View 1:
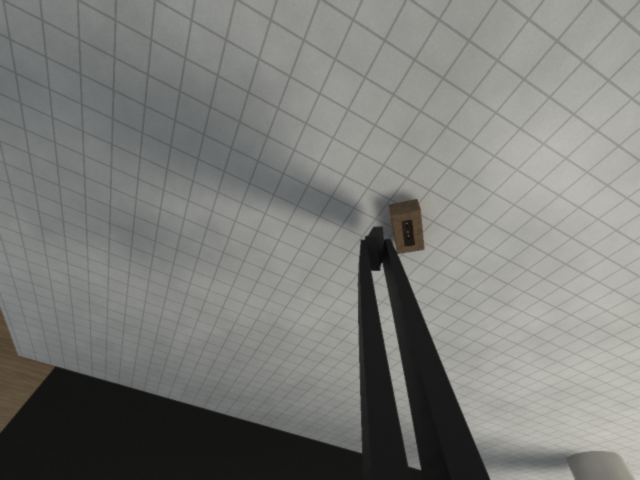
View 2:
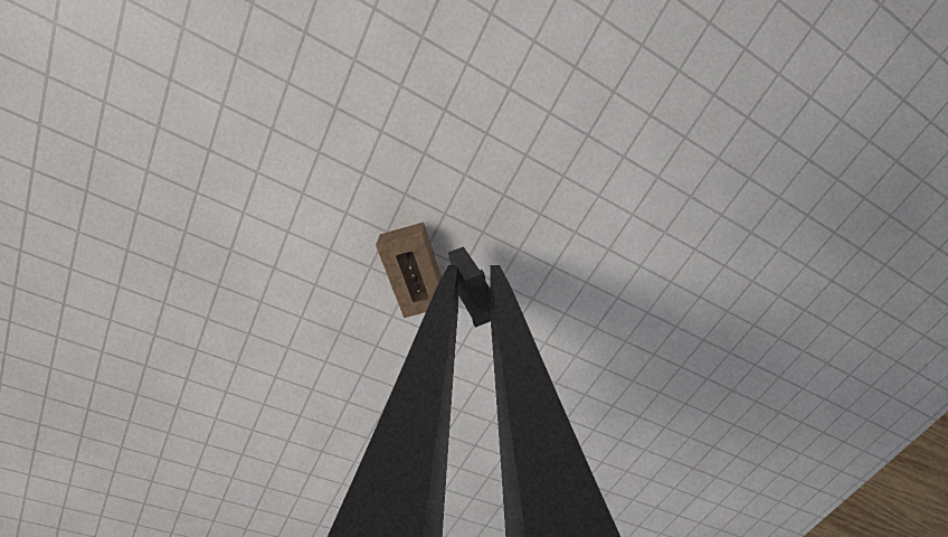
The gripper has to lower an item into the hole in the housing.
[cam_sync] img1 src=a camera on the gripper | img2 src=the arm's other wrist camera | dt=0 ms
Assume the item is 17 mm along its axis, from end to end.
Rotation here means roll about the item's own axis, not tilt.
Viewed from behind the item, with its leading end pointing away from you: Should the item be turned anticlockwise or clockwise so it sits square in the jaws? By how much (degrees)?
clockwise, 9°

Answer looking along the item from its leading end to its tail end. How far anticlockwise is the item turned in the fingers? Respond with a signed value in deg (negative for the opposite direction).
-9

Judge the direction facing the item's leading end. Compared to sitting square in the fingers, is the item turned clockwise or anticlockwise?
clockwise
